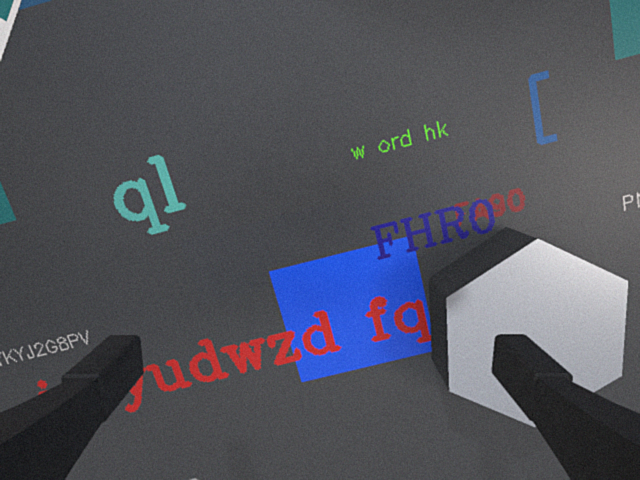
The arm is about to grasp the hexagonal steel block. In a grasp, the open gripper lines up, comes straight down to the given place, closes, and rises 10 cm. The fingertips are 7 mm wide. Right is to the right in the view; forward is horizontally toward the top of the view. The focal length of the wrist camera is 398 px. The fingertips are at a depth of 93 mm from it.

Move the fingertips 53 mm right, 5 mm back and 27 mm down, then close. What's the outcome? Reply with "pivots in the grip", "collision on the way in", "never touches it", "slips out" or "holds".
holds

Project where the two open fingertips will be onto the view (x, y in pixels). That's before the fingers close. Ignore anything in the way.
(355, 325) and (623, 325)
